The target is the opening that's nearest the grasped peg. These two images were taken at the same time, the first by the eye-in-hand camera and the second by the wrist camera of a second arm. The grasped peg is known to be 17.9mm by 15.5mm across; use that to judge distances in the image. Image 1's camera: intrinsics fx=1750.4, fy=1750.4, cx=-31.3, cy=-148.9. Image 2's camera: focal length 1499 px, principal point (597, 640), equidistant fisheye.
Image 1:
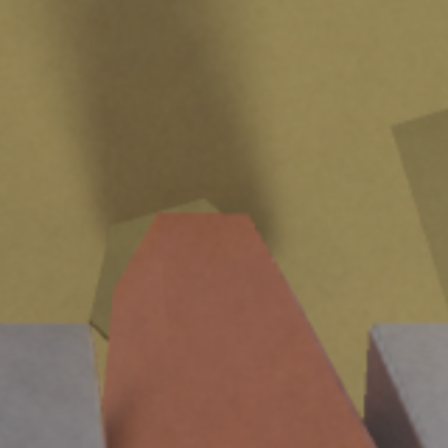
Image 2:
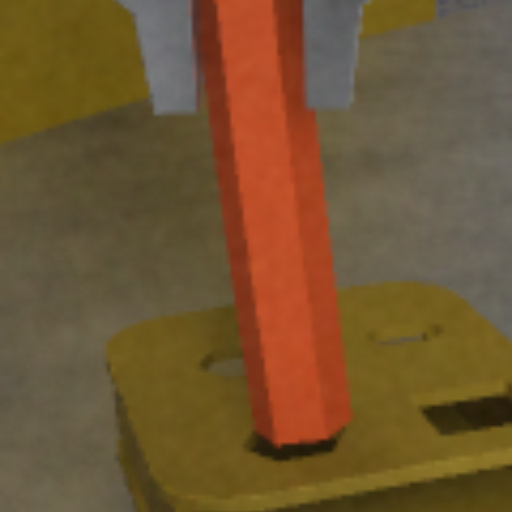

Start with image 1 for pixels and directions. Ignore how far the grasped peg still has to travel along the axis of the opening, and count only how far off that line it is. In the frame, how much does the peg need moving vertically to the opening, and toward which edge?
1 mm, toward the bottom edge

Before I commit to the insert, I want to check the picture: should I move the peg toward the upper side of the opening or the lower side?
Move it toward the lower side in the picture.

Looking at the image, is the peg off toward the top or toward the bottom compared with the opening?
It's off toward the top of the image.

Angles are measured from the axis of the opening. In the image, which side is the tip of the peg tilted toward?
Right

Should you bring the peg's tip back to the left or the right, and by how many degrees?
The left, 3.7°

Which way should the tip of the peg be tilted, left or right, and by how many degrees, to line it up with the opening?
Left, 3.7 degrees

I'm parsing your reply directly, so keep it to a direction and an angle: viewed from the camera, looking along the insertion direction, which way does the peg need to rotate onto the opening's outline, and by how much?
counterclockwise 16.7°

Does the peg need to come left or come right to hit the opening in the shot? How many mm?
Left, 2 mm

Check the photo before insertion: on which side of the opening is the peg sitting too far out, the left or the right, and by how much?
The right, 2 mm
